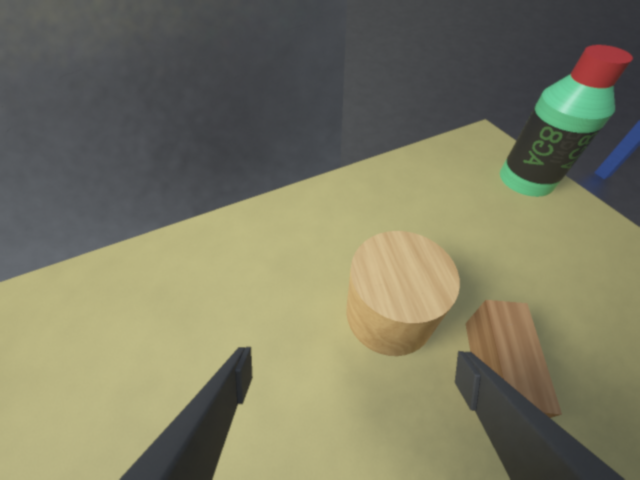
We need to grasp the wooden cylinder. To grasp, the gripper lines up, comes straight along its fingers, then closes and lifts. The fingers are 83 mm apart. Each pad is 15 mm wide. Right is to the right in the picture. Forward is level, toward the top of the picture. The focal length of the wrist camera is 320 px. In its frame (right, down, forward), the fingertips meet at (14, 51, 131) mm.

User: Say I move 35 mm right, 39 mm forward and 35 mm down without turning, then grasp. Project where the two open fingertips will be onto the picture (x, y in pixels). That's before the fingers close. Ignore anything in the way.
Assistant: (333, 310) and (480, 313)

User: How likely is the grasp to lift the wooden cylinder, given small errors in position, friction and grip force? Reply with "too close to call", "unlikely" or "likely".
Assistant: too close to call

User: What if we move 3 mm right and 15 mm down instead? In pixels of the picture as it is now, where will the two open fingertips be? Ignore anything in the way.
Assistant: (264, 372) and (450, 376)
